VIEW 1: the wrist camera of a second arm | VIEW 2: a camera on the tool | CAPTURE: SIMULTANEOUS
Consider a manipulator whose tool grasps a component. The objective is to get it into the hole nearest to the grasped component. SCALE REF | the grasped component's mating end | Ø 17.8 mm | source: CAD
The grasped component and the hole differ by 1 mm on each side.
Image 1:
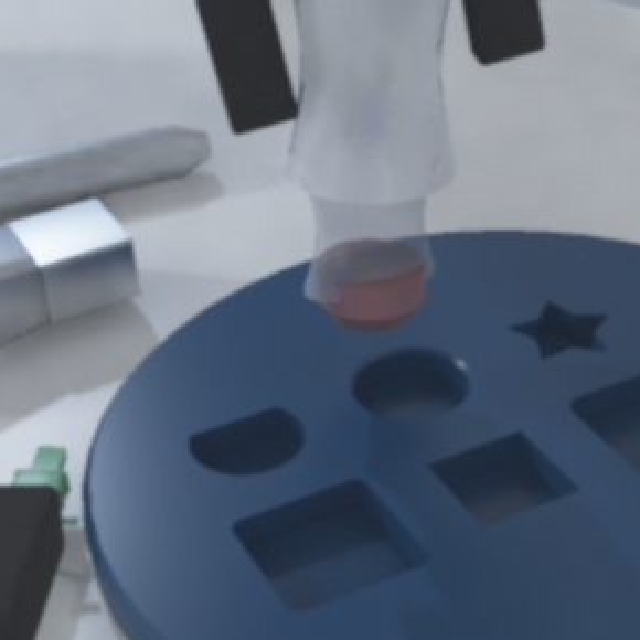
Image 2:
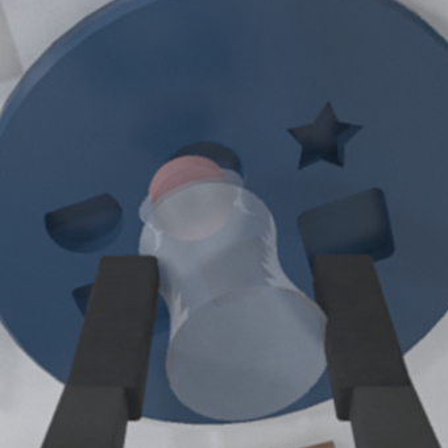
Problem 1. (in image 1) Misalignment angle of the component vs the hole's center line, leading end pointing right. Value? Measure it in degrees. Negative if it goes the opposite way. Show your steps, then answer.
Leading end at (370, 312)
50 mm back along its center line: (371, 15)
If it were straight, that would be at (357, 23)
The difference has a component of 13.6 px right
At about 6.82 px/mm, that's 13.6 / 6.82 = 2.0 mm
Its rear end leans asin(2.0 / 50) = 2° that way, so its leading end points left
Answer: -2
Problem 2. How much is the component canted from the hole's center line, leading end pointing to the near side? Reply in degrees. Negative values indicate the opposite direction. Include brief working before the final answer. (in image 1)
Leading end at (370, 312)
50 mm back along its center line: (371, 15)
If it were straight, that would be at (357, 23)
The difference has a component of 8.4 px to the far side
At about 2.8 px/mm, that's 8.4 / 2.8 = 3.0 mm
Its rear end leans asin(3.0 / 50) = 3° that way, so its leading end points to the near side
Answer: 3
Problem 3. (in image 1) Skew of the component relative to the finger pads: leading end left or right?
Left
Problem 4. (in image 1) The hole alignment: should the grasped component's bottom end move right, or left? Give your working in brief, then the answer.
Leading end at (370, 312), hole at (410, 382)
Gap along the axis ≈ 11.3 mm
Pushed straight in, it lands at (372, 368)
Its miss has a component of 37.6 px left
Scale that way ≈ 5.9 px/mm
Offset = 37.6 / 5.9 = 6.4 mm
Answer: Right
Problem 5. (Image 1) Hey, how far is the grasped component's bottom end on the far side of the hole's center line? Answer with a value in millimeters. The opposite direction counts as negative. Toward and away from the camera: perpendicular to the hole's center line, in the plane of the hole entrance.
4.4
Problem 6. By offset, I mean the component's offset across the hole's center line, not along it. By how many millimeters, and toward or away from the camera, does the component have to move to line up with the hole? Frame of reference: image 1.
4.4 mm toward the camera.
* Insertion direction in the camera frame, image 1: [0.03, 0.77, 0.64]
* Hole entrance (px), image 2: (203, 180)
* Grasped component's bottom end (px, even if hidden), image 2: (186, 185)
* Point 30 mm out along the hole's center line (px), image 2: (223, 251)
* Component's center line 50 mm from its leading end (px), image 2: (235, 315)
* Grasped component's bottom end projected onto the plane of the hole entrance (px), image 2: (180, 161)
